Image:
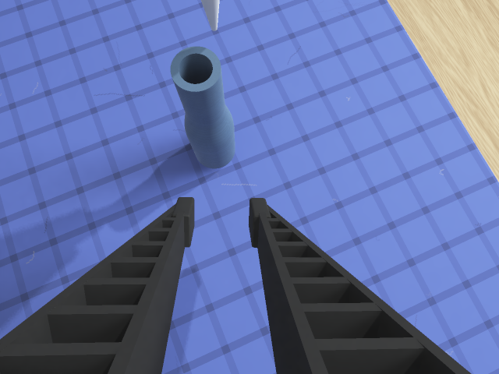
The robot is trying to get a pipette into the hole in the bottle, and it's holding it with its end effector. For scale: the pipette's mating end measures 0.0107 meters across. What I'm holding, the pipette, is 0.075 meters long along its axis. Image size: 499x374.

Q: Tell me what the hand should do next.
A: Swing the pipette's top 2° nearer to the camera, pivoting on its bottom. Shift the pipette 9 mm to the left and 11 mm nearer to the camera. Then guide it straight in.
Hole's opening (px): (195, 68)
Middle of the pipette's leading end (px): (214, 28)
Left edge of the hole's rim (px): (178, 71)
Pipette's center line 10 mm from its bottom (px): (211, 6)
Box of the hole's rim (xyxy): [178, 53, 212, 83]
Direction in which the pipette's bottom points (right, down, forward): [0.01, 0.26, 0.97]
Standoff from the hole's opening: 6 mm
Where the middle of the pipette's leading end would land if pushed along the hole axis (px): (215, 39)
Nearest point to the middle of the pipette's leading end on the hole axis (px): (193, 59)
